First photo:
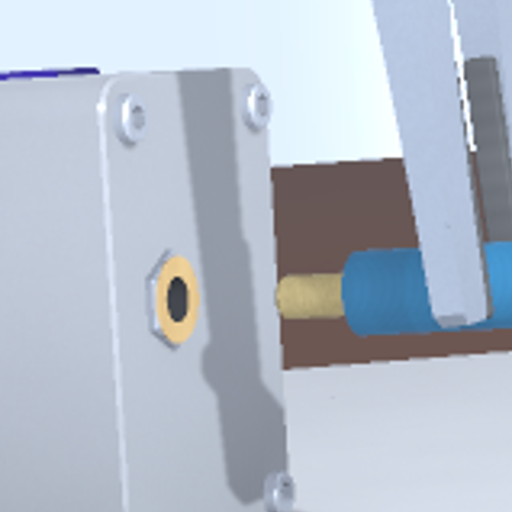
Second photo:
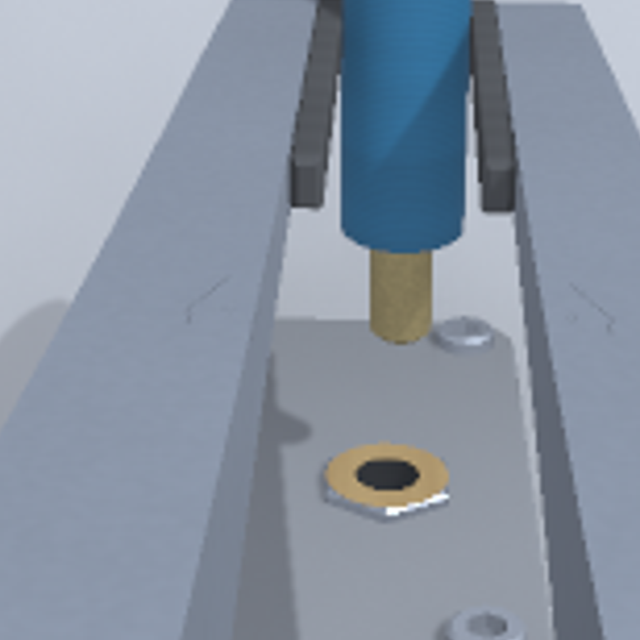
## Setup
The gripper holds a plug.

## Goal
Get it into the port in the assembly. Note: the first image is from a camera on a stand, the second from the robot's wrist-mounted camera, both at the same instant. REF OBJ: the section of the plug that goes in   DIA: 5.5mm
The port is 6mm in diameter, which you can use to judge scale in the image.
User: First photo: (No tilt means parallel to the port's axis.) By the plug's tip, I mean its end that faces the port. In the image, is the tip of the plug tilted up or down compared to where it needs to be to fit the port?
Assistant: down

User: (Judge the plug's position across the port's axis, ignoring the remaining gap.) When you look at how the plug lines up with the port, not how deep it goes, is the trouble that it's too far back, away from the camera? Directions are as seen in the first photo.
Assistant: No

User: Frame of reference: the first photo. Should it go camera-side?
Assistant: No.
